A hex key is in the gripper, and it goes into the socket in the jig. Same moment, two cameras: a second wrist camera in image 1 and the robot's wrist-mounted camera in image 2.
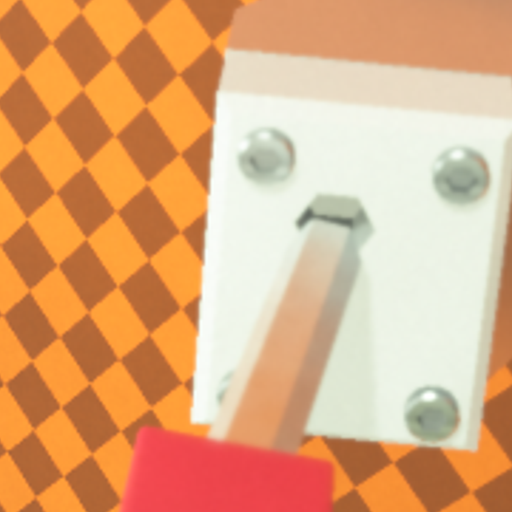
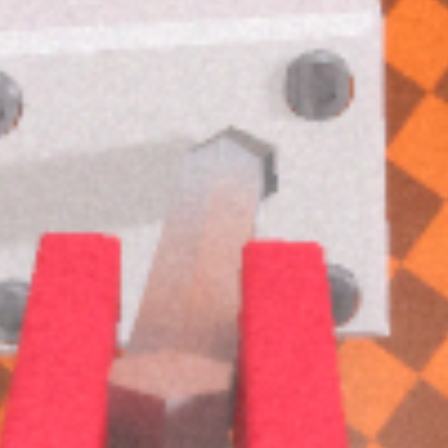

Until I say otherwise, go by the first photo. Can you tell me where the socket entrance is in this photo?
(334, 226)
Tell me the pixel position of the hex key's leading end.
(326, 248)
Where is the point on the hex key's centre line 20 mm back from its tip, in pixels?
(283, 364)
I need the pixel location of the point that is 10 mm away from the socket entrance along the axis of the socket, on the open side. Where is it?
(332, 277)
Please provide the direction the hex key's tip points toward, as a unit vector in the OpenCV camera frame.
[0.20, -0.28, 0.94]
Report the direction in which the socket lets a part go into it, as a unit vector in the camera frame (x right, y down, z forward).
[0.04, -0.26, 0.97]
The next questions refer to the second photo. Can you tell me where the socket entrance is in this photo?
(233, 171)
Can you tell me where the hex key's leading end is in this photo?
(222, 178)
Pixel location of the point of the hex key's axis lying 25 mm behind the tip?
(204, 265)
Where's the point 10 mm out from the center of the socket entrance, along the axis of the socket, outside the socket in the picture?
(234, 220)
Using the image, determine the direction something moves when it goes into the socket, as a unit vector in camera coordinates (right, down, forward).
[0.02, -0.42, 0.91]
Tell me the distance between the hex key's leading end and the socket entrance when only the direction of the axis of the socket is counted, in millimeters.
3.0
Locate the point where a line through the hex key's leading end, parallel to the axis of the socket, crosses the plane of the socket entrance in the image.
(222, 164)
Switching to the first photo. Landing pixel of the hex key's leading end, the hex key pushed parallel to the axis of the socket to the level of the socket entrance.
(327, 234)
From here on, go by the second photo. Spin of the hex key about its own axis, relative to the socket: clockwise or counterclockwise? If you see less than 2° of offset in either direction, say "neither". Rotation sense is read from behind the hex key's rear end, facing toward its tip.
Clockwise
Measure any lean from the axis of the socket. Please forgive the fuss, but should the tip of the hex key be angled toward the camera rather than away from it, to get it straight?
Yes
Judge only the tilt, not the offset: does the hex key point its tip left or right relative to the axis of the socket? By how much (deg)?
3° right
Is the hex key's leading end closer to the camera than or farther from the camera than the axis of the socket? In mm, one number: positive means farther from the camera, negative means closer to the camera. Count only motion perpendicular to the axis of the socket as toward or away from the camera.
-0.6
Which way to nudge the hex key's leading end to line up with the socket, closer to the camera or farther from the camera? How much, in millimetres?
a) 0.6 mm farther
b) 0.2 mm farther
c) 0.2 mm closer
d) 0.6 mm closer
a
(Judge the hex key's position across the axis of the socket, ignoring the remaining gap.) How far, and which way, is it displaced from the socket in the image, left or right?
0.9 mm left
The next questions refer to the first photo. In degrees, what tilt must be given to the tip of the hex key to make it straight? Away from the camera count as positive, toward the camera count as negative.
+2°
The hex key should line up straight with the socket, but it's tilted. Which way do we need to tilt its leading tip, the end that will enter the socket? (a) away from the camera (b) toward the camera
a
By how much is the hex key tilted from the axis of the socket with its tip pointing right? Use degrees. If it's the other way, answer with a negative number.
10
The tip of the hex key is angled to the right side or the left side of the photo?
It is angled to the right side.
